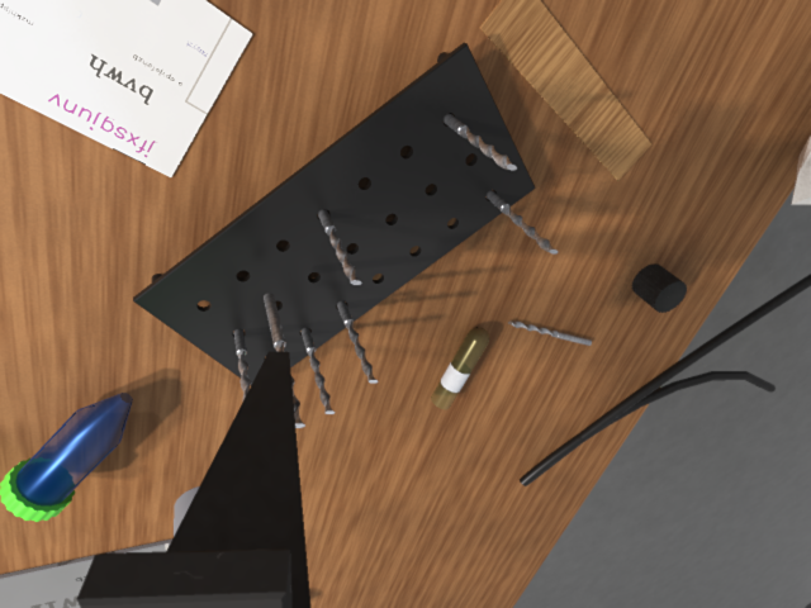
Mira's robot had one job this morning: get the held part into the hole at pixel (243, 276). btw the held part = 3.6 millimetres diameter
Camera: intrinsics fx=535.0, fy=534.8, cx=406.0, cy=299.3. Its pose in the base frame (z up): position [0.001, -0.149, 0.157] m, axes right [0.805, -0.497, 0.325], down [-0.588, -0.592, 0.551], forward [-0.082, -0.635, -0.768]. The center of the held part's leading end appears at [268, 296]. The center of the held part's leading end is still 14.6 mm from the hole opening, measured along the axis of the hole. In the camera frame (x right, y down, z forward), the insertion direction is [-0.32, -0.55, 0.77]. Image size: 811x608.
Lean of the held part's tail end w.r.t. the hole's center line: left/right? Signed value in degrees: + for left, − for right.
0
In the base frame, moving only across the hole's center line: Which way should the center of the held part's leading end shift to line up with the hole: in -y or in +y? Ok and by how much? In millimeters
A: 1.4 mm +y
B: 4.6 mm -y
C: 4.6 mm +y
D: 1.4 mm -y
C
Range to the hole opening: 20.3 cm
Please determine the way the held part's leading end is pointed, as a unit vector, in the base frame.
[0.00, 0.00, -1.00]
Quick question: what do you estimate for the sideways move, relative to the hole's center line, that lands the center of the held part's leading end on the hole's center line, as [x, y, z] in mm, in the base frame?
[-5.6, 4.6, 0.0]
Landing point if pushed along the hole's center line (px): [263, 274]
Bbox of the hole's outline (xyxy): [236, 270, 250, 281]
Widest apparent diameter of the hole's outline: 14 px
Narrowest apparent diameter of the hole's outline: 11 px
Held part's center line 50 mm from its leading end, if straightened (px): [291, 396]
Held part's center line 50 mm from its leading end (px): [291, 396]
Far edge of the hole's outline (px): [244, 281]
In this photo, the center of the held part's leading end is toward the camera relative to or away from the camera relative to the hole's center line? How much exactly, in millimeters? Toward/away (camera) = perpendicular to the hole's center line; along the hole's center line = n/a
Away, 1.0 mm
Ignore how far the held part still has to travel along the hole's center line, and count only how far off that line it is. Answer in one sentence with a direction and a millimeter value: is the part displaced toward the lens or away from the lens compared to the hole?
It is displaced 1.0 mm away from the lens.
